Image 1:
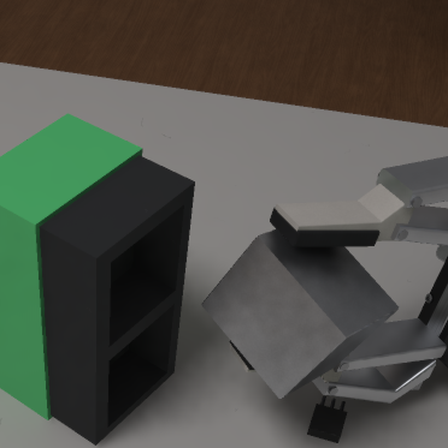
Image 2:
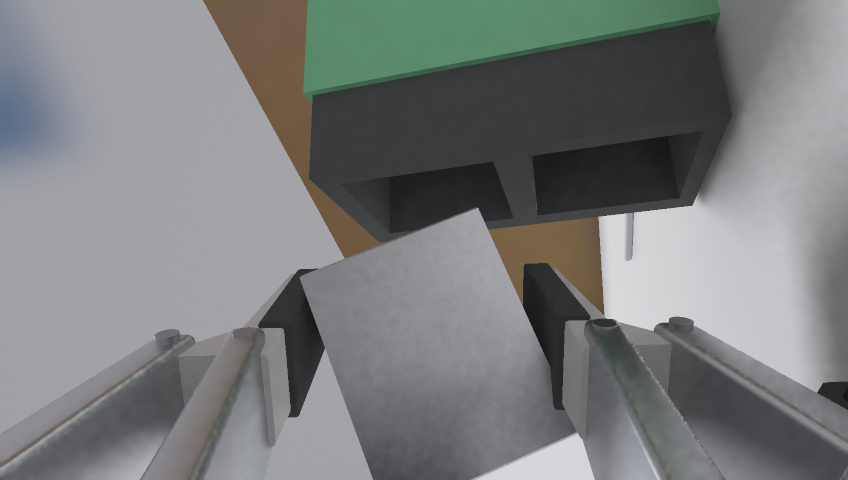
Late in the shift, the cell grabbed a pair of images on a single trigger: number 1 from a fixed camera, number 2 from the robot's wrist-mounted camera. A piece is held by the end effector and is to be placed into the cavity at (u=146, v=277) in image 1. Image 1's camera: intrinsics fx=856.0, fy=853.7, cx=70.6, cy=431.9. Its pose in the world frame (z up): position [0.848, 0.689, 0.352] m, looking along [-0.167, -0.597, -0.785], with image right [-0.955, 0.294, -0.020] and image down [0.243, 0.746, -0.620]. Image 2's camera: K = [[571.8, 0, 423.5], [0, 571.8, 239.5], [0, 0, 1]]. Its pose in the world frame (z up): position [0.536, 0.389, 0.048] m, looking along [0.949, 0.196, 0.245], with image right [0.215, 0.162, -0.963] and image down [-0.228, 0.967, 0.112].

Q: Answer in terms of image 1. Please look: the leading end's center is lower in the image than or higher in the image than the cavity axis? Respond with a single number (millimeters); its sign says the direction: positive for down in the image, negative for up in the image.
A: -30

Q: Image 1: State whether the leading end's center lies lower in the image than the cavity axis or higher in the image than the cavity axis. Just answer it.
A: higher

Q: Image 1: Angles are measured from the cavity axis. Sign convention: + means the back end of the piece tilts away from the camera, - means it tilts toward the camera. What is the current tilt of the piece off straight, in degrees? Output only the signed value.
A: +6

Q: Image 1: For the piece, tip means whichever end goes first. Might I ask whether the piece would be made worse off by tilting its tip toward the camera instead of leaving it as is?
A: Yes

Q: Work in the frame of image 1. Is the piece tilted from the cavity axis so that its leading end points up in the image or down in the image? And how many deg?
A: up, 21°

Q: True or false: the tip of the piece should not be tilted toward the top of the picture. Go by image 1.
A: True

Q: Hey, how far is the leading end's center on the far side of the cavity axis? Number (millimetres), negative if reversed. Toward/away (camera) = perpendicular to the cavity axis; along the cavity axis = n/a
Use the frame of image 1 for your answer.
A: 26

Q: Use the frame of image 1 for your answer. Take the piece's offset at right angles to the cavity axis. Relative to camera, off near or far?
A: Far

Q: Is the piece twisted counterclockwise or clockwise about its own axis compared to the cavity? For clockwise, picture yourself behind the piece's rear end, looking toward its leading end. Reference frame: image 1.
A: clockwise

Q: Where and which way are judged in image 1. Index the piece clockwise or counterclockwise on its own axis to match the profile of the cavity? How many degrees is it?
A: counterclockwise, 15°
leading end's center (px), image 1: [257, 259]
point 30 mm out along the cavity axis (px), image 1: [200, 307]
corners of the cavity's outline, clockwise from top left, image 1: [111, 262], [184, 204], [175, 290], [109, 347]
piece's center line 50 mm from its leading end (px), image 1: [329, 343]
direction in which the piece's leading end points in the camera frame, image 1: [-0.58, -0.78, 0.22]
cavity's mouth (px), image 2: [434, 202]
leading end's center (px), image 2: [393, 260]
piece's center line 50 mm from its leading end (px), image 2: [464, 436]
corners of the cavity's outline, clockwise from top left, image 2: [340, 184], [493, 161], [513, 218], [390, 233]
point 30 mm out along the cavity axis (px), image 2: [437, 284]
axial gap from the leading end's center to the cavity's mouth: 33 mm
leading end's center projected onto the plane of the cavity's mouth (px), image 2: [392, 154]
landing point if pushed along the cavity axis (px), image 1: [198, 229]
